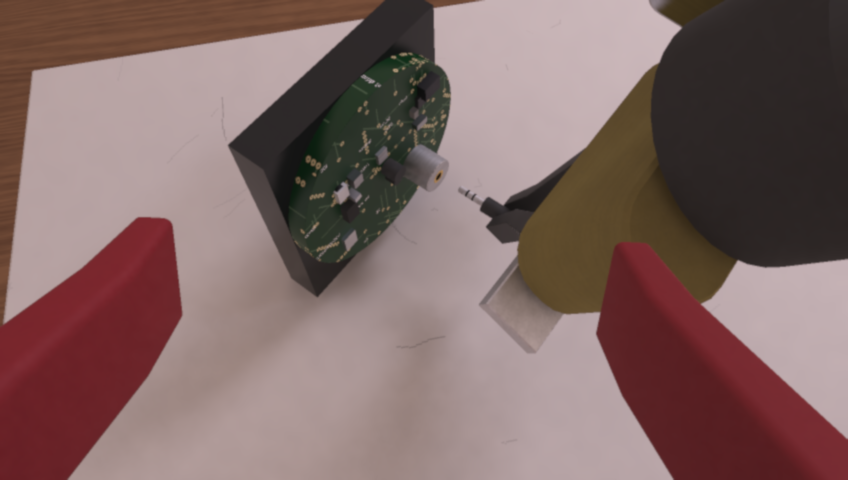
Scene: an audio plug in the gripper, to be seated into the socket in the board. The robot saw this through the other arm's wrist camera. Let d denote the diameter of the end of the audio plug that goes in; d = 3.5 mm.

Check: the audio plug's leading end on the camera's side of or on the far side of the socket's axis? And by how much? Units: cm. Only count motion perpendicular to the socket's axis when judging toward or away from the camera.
Far side, 0.1 cm
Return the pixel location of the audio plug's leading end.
(459,188)
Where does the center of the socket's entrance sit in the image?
(438,176)
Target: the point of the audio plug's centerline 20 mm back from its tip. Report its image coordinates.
(495,210)
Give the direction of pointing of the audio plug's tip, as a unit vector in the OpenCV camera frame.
[-0.80, -0.52, 0.31]
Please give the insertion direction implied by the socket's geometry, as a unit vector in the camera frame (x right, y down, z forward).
[-0.80, -0.52, 0.31]
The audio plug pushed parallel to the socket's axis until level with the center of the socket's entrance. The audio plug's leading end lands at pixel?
(439,175)
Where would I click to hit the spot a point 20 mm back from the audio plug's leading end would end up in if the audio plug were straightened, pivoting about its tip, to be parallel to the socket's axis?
(495,210)
